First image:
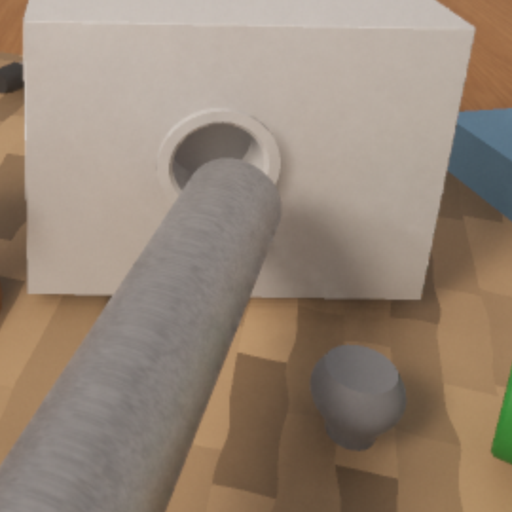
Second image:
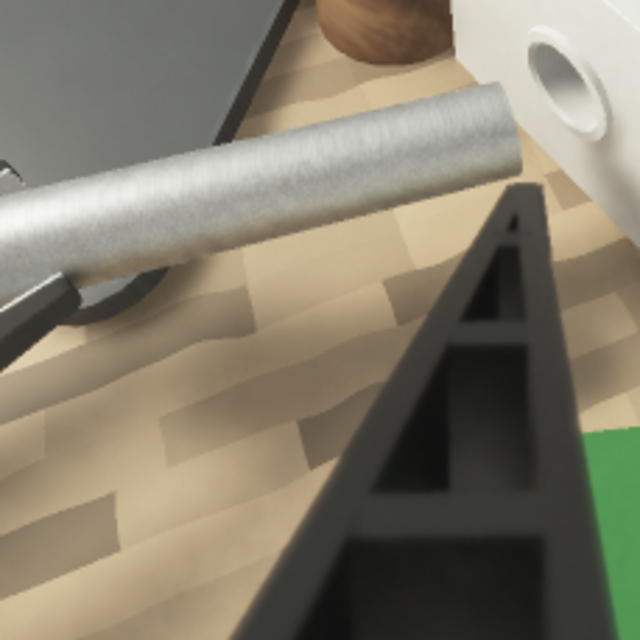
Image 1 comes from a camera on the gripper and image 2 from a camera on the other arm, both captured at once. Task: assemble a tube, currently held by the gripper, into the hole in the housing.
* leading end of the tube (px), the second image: x=508, y=128
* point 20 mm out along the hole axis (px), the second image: x=504, y=126

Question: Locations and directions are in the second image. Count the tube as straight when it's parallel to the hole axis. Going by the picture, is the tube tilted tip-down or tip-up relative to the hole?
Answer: tip-down

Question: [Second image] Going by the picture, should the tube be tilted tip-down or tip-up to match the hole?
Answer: tip-up
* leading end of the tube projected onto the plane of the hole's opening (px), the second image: x=563, y=89
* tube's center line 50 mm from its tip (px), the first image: x=175, y=312
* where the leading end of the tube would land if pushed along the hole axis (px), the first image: x=222, y=167

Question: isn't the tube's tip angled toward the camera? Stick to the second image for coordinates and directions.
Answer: yes

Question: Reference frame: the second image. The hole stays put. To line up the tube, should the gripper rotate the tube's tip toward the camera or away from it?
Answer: Rotate the tip 10° away from the camera.
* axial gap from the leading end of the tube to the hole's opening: 19 mm
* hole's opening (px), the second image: x=561, y=87
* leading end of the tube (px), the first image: x=233, y=202
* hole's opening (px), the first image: x=218, y=167

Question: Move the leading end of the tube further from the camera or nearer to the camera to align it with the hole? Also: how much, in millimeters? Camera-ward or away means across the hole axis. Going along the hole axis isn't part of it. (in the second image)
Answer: 0 mm
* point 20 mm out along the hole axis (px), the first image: x=229, y=203
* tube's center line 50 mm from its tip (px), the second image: x=316, y=175

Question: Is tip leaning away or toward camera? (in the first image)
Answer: away

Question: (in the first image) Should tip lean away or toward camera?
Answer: toward
